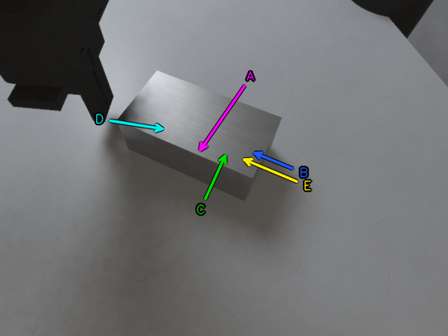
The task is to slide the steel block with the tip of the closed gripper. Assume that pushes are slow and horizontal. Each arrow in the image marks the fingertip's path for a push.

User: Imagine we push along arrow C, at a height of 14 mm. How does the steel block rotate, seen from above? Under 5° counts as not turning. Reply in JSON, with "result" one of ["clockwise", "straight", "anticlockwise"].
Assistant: {"result": "anticlockwise"}
